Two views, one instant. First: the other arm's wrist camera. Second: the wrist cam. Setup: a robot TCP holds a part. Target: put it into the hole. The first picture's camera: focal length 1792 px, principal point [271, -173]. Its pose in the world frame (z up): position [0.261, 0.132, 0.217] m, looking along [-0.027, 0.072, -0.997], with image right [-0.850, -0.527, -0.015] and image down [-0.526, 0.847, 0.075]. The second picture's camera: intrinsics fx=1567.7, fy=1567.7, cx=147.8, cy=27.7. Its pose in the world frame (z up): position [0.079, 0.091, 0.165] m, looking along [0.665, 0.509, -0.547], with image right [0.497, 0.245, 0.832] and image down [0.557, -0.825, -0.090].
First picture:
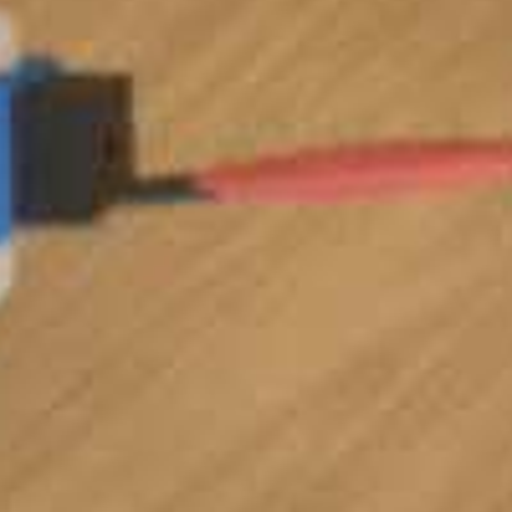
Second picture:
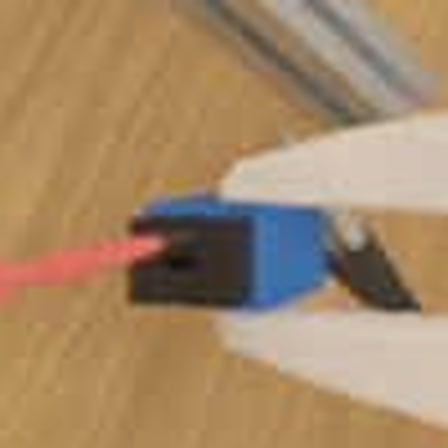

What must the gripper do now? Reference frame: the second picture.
Tilt the part's rear end 15° towards the camera, pivoting on its tip. Twist it 17° clockwise, as seen from its rear end. Shift the part 0.36 cm down in the image and 0.28 cm away from the camera. Then push it straight in.
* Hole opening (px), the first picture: [113, 146]
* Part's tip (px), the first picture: [123, 191]
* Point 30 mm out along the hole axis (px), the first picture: [410, 151]
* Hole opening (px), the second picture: [179, 263]
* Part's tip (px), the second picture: [186, 236]
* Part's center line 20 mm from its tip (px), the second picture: [97, 257]
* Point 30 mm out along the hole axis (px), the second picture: [88, 289]
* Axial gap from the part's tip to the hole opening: 0.15 cm
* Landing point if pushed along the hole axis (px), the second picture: [190, 235]
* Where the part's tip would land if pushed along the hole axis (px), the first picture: [109, 191]
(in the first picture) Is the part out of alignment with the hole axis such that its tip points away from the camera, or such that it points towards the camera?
Towards
